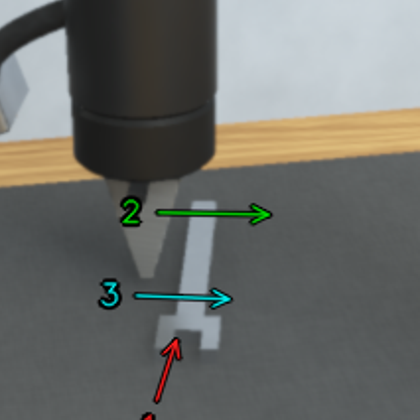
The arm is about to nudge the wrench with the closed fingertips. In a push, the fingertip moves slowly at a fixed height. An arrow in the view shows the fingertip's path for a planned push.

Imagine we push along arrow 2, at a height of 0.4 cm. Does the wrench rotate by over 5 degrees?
Yes

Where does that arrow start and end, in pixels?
From [158, 212] to [268, 214]
